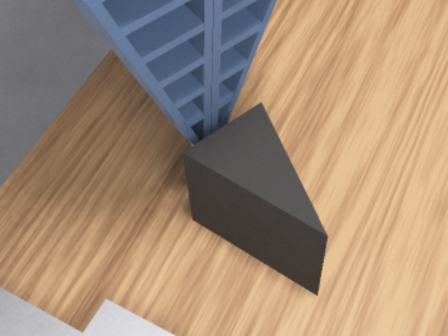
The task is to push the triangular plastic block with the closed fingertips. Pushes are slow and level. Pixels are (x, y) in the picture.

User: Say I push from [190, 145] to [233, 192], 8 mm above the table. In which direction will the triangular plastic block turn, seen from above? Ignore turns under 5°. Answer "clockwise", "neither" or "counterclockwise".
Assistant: neither
